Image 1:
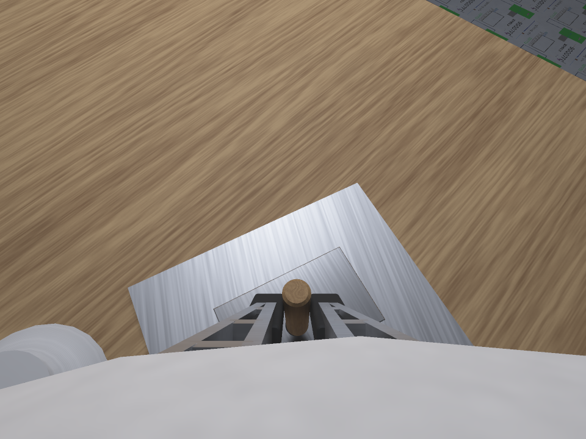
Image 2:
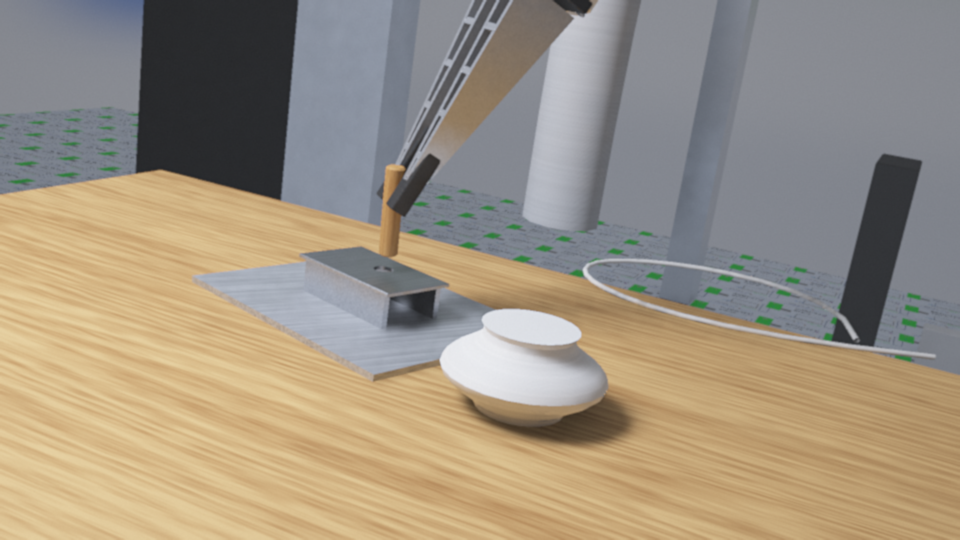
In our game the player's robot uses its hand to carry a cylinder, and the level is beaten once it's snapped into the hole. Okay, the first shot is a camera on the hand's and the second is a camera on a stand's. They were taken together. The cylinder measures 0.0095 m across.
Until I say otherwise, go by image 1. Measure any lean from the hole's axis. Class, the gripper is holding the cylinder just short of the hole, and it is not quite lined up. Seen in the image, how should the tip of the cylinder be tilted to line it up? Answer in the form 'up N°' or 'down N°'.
up 2°
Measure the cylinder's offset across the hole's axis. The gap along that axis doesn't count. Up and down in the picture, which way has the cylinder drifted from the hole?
Down
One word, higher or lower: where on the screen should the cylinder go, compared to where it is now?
higher
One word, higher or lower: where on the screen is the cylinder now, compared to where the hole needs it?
lower
